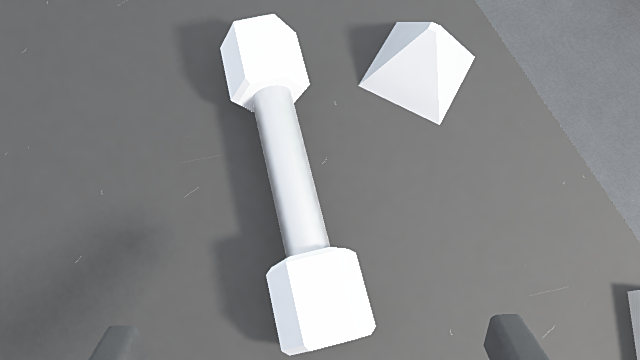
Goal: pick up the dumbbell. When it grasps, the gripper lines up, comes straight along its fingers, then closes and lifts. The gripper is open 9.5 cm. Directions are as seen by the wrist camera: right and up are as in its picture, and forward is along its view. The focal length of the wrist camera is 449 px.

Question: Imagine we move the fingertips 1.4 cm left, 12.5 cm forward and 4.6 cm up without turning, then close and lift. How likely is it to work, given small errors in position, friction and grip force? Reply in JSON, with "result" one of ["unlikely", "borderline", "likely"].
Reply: {"result": "borderline"}
